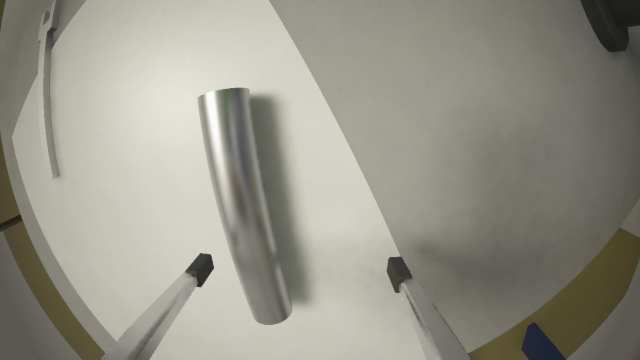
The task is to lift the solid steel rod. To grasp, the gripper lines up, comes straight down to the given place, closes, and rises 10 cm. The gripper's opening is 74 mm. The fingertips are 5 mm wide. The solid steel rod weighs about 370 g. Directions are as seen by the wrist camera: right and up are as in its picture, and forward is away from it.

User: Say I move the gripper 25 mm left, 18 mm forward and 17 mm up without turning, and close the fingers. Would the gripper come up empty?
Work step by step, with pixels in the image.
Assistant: Open fingertips: [184, 215] and [326, 219]
Their height above the table: 6 mm
Way in: clear.
The fingers overlap it by 17 mm from their tips.
Width at the pads: 23 mm
Once gripped, the pads press on it about 5° from head-on.
Weight: about 370 g
Center of mass: [246, 219], 2 mm horizontally from the middle of where it's gripped
The pads can hold that.
Answer: No.
